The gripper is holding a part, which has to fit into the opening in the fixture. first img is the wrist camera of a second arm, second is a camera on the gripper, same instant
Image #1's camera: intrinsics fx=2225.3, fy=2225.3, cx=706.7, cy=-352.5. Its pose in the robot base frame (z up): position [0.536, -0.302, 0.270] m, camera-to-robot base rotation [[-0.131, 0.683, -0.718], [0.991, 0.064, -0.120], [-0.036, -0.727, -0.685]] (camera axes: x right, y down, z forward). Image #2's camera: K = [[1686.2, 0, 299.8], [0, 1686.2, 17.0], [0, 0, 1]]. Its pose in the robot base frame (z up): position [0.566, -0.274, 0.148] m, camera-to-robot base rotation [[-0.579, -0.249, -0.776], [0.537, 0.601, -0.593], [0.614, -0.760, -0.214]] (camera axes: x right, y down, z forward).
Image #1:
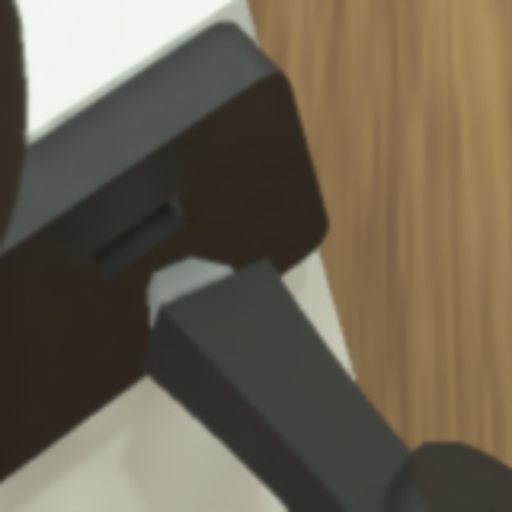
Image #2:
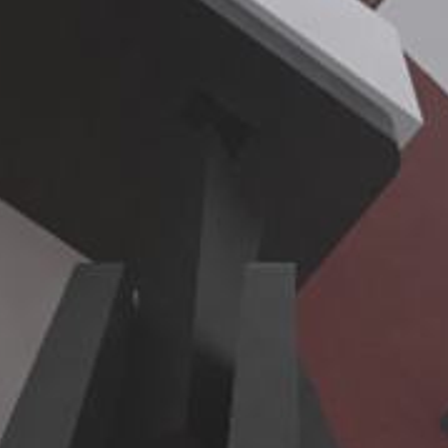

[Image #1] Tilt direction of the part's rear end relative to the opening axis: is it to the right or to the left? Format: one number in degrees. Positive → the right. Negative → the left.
1

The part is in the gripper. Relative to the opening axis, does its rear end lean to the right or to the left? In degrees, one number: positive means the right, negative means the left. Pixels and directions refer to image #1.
1

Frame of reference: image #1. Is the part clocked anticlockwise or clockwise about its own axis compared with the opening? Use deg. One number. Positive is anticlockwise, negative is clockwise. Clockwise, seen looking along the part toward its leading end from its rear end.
-27

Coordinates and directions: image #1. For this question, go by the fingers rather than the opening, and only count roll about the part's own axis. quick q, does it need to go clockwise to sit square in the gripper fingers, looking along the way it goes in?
yes

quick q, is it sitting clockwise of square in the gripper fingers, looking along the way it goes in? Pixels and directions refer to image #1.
no

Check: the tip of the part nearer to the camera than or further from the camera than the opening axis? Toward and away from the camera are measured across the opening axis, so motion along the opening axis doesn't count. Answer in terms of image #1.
Further

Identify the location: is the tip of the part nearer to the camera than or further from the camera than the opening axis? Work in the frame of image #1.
Further

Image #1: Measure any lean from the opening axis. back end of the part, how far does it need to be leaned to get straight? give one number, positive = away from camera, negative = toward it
-5°
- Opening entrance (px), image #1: (140,238)
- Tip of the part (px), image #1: (169,273)
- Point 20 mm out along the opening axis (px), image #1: (265,389)
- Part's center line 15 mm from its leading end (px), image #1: (271,389)
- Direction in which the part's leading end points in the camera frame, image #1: [-0.70, -0.53, 0.48]
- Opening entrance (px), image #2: (218,129)
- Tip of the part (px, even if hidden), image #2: (205,163)
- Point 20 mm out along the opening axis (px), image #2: (215,210)
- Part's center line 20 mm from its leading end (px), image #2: (196,268)
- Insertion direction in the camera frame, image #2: [-0.03, -0.30, 0.95]
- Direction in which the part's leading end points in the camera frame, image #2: [-0.01, -0.38, 0.92]
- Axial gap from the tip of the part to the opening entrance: 3.1 mm
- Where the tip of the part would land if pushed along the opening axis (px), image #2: (206,152)
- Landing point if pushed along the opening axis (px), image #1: (151,251)
